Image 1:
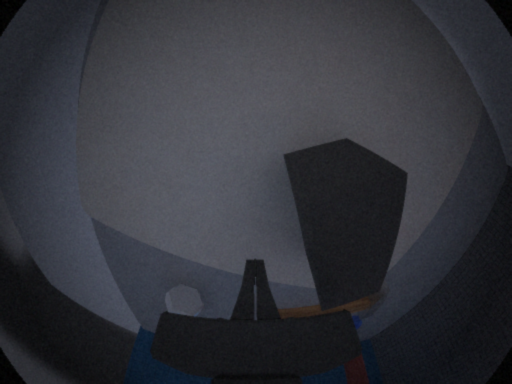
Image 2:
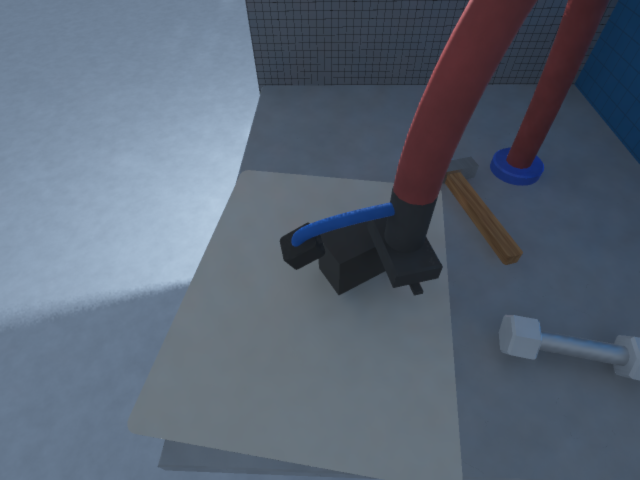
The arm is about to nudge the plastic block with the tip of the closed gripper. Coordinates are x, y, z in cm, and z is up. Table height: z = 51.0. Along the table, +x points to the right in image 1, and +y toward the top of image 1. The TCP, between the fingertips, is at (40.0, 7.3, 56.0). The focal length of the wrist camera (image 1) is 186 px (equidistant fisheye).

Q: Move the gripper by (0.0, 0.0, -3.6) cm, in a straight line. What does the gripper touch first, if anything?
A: The plastic block

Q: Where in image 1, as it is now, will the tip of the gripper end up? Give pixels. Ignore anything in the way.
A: (254, 233)

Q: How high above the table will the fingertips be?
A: 1.4 cm
